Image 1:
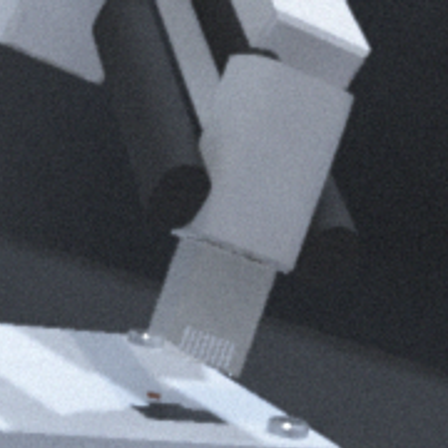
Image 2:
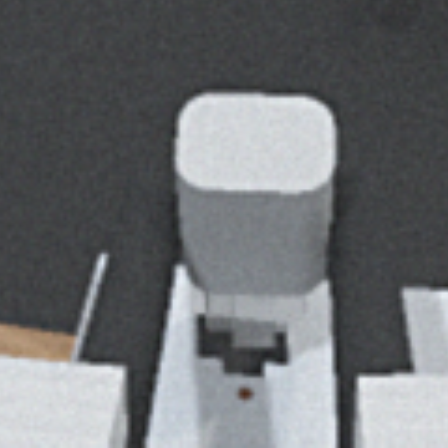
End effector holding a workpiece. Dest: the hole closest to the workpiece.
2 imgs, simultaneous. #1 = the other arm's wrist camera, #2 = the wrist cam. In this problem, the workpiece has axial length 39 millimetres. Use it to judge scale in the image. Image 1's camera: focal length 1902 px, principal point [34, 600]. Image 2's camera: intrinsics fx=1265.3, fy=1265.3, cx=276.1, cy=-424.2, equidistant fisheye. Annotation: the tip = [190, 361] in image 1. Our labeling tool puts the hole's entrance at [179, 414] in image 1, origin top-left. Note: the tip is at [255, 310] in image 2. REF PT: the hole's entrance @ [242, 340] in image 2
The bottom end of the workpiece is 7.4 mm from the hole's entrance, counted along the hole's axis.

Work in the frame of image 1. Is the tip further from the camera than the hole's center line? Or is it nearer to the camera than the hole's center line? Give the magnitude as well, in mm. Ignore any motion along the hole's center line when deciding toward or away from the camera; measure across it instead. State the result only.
Further, 0.1 mm

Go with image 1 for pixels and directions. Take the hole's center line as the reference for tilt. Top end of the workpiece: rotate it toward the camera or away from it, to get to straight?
Toward

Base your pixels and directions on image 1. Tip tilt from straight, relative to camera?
12.8° toward the camera.

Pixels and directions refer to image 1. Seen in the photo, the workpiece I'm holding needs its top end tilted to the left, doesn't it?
Yes

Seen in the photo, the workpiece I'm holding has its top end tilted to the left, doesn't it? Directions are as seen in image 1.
No

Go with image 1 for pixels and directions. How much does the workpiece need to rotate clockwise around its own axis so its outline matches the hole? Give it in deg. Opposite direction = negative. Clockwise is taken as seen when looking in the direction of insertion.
-3.1

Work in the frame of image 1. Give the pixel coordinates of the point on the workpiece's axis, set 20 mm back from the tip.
[242, 215]

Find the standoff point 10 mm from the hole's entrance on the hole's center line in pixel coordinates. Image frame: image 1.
[193, 341]

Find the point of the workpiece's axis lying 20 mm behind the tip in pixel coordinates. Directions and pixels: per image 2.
[255, 232]

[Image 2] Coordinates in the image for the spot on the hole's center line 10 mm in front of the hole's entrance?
[261, 298]

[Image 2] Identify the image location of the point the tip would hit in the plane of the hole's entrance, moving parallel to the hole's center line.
[241, 340]

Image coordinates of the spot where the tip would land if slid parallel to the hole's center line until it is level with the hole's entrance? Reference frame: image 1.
[180, 414]

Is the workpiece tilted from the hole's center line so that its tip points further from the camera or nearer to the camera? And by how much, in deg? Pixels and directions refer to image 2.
Further, 11.8 degrees

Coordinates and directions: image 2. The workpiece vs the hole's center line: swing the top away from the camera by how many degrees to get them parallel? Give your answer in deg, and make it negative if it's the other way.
11.8

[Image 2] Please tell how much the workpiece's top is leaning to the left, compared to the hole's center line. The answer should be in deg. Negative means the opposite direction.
10.2

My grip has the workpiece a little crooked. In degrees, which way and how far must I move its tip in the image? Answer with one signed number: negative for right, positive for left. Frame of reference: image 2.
10.2°
